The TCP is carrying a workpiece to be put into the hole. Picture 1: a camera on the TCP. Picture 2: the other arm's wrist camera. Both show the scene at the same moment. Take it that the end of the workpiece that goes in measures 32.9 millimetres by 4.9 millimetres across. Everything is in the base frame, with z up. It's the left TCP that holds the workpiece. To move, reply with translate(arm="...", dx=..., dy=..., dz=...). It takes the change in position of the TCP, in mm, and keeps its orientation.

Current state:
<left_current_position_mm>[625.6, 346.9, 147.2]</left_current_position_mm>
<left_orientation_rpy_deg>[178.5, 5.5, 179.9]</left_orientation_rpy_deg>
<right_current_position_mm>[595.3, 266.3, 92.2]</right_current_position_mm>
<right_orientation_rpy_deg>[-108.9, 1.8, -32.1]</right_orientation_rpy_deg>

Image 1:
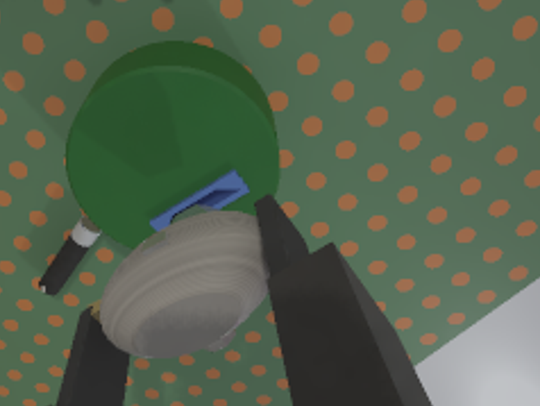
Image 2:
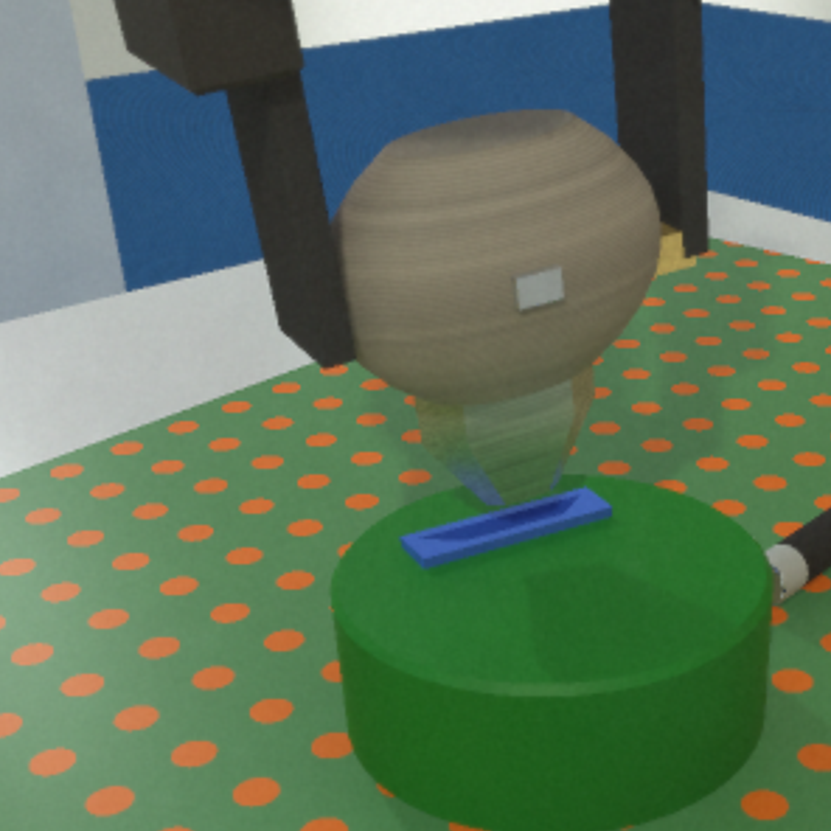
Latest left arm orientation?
[178.5, 5.5, 179.9]

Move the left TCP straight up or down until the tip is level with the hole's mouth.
translate(arm="left", dx=0.0, dy=0.0, dz=-5.9)

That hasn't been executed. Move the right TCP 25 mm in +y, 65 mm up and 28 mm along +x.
translate(arm="right", dx=28.0, dy=25.0, dz=65.0)
